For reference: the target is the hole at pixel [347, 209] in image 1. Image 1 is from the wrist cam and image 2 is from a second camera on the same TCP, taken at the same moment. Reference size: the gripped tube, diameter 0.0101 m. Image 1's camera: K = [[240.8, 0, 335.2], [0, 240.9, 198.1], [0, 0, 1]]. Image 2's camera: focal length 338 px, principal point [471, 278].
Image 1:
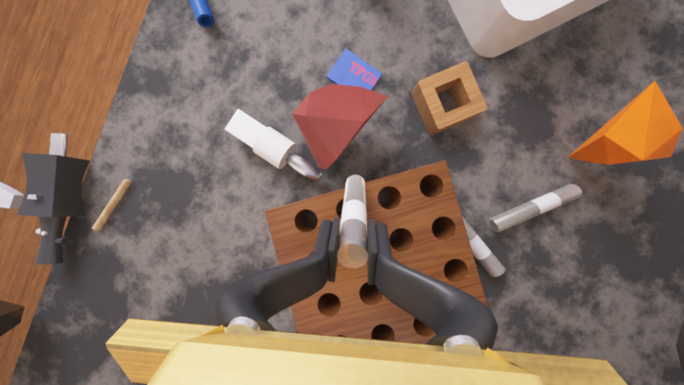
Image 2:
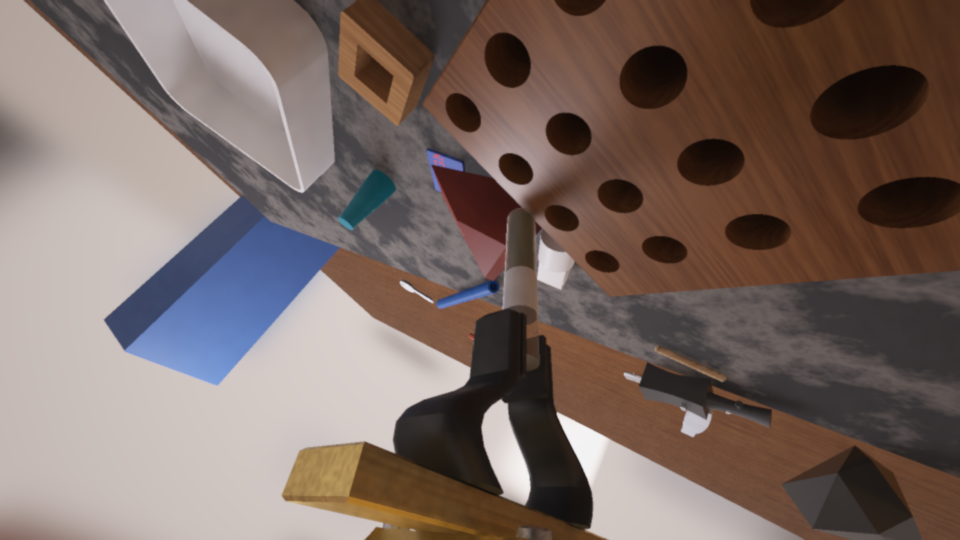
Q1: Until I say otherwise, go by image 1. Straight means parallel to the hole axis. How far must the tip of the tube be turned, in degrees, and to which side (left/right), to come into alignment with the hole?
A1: 4 degrees, left
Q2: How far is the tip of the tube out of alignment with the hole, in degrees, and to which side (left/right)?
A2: 4 degrees, right
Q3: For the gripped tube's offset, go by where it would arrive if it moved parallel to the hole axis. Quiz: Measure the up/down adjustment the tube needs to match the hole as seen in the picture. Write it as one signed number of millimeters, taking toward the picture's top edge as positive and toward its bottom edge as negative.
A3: -14.3 mm
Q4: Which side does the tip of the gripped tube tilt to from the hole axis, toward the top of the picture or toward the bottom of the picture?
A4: Up
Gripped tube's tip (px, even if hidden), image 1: [355, 182]
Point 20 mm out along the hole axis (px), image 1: [348, 210]
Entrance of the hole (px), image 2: [561, 218]
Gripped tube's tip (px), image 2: [521, 217]
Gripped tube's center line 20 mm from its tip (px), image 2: [520, 255]
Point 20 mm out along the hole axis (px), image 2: [536, 262]
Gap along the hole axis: 2.3 mm
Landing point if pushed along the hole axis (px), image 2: [524, 213]
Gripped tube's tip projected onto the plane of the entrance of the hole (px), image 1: [355, 183]
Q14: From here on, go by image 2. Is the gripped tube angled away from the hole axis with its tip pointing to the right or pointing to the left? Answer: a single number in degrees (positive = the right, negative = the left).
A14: -21
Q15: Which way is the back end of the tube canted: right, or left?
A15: It's canted right.
